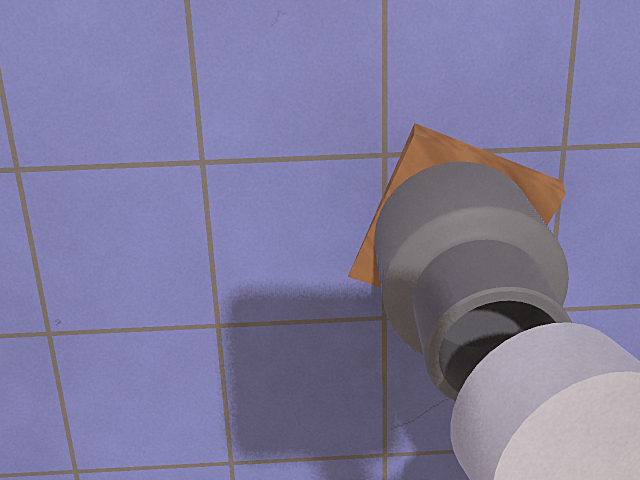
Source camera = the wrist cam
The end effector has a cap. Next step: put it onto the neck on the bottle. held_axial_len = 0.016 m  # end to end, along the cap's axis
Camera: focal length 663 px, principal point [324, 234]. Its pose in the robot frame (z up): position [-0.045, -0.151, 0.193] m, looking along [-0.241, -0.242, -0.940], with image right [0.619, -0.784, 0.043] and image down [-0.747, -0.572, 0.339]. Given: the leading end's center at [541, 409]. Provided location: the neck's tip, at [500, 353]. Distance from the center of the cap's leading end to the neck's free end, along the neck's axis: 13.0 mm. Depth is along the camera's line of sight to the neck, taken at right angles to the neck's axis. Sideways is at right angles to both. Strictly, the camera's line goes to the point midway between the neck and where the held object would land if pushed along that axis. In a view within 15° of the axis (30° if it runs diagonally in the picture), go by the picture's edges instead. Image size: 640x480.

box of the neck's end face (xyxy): [428, 291, 573, 410]
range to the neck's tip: 13.2 cm
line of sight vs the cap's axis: 46.3°
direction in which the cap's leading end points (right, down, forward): [-0.23, -0.34, 0.91]
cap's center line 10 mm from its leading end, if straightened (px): [559, 451]
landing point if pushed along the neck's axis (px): [521, 363]
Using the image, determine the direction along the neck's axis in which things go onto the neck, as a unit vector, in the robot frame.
[0.11, 0.03, -0.99]
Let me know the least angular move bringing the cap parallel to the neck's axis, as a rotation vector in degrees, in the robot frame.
[-7, -12, -1]
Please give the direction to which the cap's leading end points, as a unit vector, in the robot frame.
[-0.11, 0.15, -0.98]
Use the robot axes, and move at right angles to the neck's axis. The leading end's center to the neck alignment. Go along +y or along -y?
+y
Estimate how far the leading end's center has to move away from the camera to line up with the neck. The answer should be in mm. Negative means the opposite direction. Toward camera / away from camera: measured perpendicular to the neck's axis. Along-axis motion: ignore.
-3.9
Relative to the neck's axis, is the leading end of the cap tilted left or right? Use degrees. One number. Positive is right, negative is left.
-14.0
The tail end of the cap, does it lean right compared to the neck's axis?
yes
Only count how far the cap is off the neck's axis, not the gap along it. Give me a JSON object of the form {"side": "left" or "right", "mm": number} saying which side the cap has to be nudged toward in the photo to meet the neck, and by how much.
{"side": "left", "mm": 2.8}
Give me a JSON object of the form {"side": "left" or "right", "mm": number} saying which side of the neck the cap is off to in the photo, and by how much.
{"side": "right", "mm": 2.8}
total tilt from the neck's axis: 14.1°
